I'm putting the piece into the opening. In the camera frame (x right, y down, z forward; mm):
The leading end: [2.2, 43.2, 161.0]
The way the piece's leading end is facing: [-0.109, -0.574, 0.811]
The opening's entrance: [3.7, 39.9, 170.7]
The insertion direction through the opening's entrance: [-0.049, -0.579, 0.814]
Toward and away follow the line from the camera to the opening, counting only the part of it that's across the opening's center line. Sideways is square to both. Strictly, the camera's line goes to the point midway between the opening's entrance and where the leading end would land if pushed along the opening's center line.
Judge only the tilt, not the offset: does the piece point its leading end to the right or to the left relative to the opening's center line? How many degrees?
left, 3°

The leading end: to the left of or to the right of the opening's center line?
left

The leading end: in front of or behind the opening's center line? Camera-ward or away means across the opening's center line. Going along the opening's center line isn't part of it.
in front
